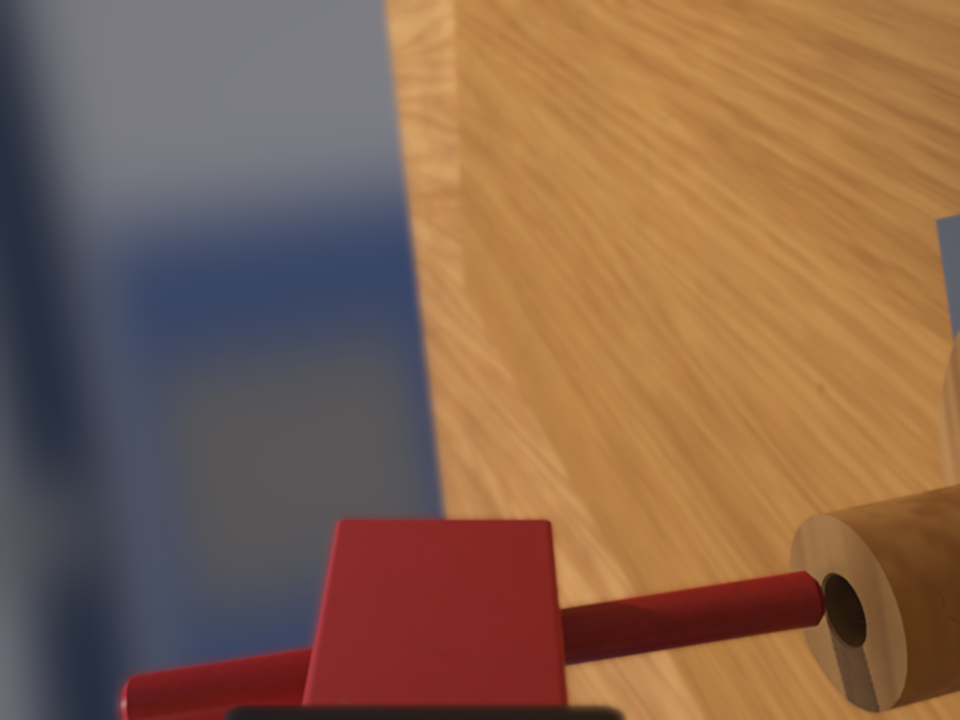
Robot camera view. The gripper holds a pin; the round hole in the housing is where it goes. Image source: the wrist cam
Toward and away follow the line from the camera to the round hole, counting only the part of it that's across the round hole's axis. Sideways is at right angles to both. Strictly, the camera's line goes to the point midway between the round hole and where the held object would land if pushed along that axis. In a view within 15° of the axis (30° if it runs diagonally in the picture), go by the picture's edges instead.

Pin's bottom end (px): (816, 596)
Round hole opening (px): (842, 611)
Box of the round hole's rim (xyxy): [822, 575, 864, 647]
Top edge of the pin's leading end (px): (811, 577)
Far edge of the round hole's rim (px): (825, 615)
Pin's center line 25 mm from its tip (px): (562, 637)
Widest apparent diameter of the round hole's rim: 76 px
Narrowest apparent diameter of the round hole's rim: 36 px
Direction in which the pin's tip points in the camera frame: [0.99, -0.13, 0.07]
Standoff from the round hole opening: 1.7 mm
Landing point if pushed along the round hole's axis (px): (832, 593)
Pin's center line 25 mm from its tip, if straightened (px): (571, 654)
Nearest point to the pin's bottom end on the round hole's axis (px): (827, 615)
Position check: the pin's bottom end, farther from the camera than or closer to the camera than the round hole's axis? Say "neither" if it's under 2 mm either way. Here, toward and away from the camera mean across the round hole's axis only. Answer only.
neither
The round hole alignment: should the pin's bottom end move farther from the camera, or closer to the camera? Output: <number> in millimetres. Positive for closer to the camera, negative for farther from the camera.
0.8
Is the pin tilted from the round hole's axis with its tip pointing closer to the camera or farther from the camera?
Closer
